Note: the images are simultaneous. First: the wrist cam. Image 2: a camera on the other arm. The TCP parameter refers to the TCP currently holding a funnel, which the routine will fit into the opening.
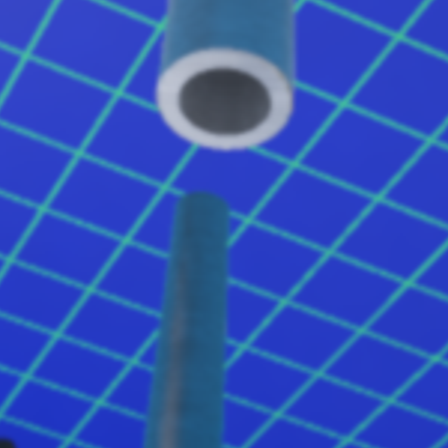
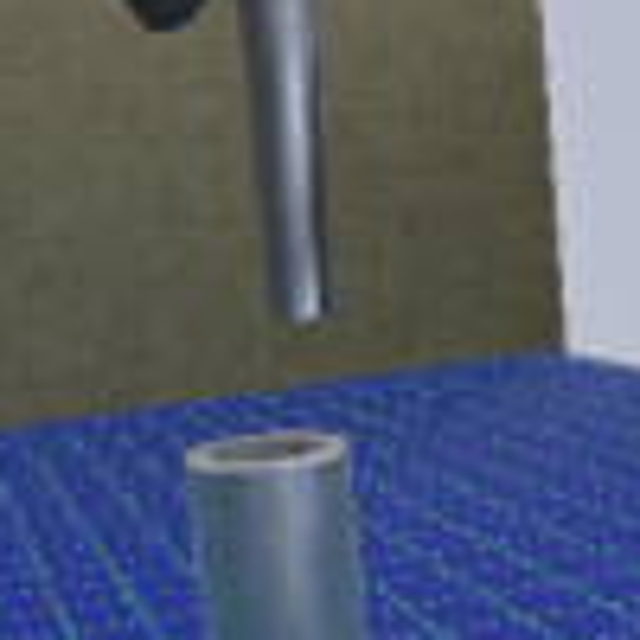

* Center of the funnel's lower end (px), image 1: (202, 209)
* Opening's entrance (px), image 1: (224, 102)
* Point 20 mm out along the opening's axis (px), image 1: (216, 207)
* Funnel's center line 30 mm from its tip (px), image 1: (186, 403)
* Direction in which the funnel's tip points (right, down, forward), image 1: [0.09, -0.65, 0.75]
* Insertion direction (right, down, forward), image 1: [0.09, -0.63, 0.77]
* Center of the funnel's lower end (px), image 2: (300, 316)
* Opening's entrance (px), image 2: (265, 448)
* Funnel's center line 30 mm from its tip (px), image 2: (280, 62)
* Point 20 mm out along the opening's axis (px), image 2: (247, 284)
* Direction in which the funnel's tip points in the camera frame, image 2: [0.11, 0.99, 0.12]
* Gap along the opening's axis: 15 mm
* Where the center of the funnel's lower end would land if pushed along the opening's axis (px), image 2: (313, 440)
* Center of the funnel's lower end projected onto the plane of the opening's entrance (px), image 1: (209, 130)
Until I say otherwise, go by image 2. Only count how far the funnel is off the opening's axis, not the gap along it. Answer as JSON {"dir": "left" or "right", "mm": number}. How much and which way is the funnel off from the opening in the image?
{"dir": "right", "mm": 6}
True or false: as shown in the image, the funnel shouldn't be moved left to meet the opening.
False
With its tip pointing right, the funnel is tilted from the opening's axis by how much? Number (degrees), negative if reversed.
-1
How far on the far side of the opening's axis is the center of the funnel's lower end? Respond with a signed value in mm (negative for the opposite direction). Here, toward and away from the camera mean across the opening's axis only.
2
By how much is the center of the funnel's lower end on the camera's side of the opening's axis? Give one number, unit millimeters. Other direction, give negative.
-2
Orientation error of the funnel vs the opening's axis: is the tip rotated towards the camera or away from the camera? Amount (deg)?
Towards, 1 degree
